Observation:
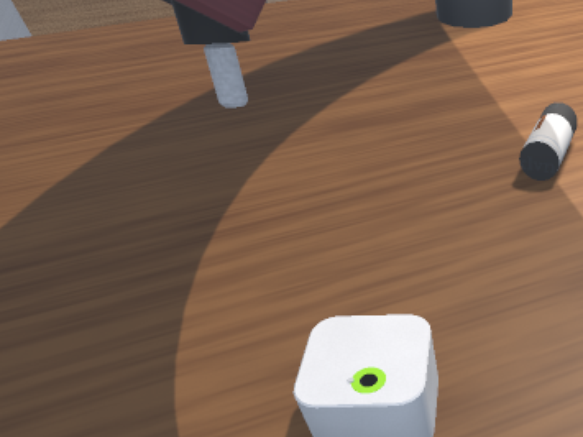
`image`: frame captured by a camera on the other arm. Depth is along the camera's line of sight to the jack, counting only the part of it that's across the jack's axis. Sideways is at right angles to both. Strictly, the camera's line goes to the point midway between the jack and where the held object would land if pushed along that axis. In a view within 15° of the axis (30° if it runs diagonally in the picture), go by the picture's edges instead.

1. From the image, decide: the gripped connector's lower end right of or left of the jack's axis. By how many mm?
left, 9.5 mm
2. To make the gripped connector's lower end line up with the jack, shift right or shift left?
right
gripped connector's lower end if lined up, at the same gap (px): (281, 93)
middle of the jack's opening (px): (368, 380)
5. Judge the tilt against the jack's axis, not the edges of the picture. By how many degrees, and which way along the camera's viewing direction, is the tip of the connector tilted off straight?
14° toward the camera
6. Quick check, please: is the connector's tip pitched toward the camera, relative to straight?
Yes
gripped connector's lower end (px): (235, 106)
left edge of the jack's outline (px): (359, 382)
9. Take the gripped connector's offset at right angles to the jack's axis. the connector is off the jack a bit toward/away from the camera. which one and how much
toward, 2.2 mm
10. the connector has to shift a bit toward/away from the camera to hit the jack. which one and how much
away, 2.2 mm
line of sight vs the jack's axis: 43°
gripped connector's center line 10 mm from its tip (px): (219, 48)
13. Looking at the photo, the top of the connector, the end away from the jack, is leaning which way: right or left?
right
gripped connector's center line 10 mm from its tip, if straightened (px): (214, 51)
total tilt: 15°
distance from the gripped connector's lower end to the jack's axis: 9.8 mm
